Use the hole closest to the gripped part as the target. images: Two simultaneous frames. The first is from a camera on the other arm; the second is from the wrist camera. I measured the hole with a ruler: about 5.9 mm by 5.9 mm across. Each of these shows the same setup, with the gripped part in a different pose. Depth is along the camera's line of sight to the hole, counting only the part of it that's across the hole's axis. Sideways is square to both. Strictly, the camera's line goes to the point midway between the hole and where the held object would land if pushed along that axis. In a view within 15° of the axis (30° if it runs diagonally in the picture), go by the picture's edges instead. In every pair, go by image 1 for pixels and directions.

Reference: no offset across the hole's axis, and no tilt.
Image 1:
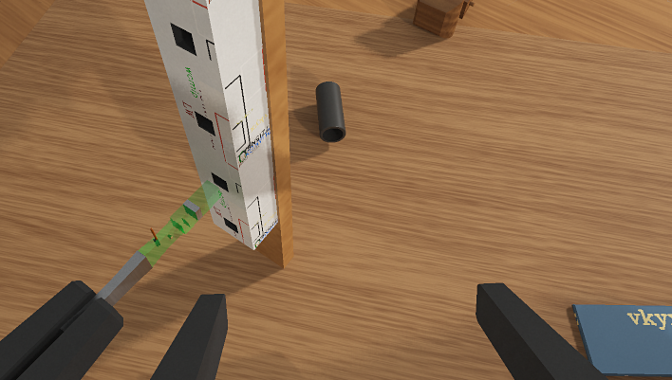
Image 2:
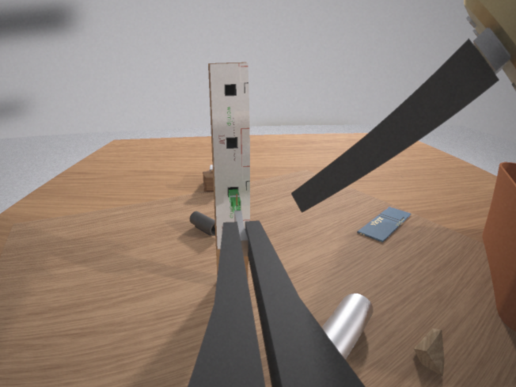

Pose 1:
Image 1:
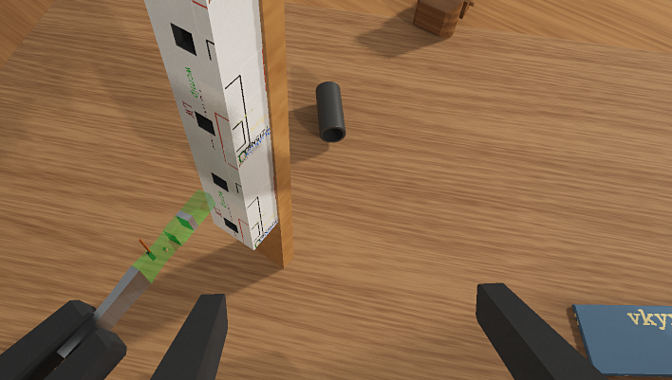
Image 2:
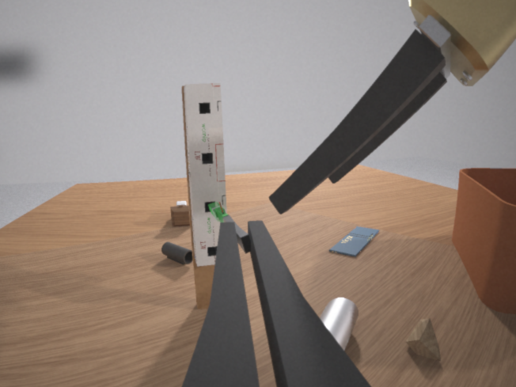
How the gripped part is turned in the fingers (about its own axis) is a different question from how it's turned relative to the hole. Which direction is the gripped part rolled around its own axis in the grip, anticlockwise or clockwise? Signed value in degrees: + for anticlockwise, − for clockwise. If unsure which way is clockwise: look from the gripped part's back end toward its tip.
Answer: 15

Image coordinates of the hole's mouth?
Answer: [220, 182]

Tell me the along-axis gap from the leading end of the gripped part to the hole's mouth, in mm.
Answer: 7 mm

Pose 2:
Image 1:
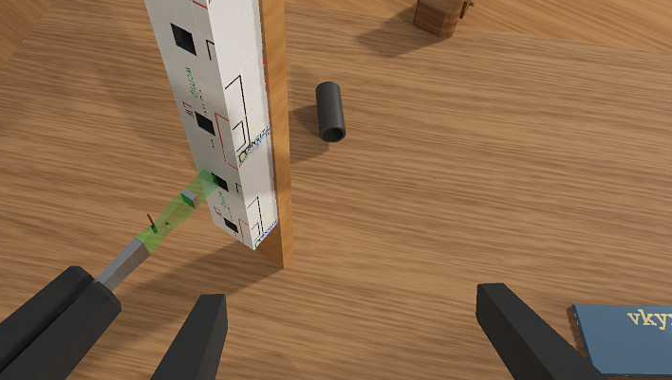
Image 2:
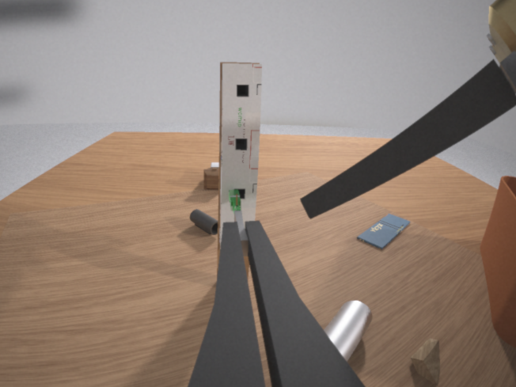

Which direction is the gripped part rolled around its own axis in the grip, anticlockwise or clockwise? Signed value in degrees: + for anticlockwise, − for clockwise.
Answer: 0

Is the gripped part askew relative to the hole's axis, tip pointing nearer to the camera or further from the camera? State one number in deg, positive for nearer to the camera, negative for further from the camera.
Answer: -1

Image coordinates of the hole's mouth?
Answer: [220, 182]

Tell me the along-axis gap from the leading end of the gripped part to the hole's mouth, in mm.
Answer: 0 mm
